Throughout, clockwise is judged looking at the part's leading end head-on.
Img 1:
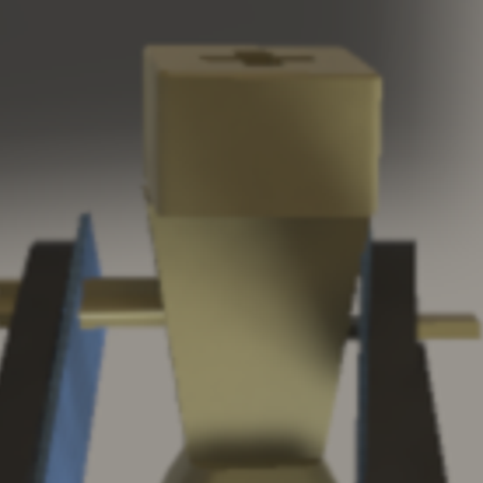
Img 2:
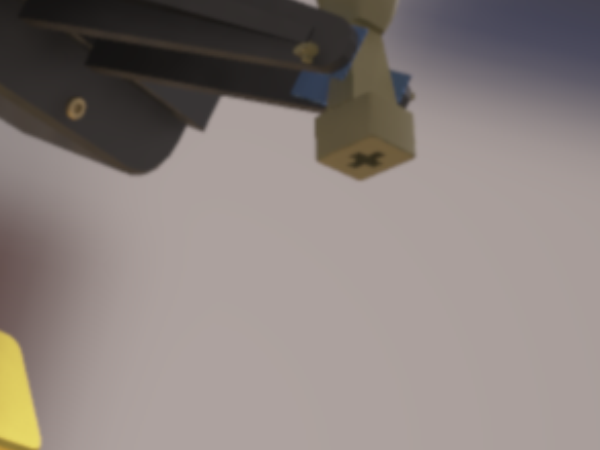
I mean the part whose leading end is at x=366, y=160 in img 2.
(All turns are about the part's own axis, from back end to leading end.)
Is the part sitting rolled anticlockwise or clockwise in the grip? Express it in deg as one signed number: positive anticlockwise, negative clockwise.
12
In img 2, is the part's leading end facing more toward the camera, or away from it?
Toward
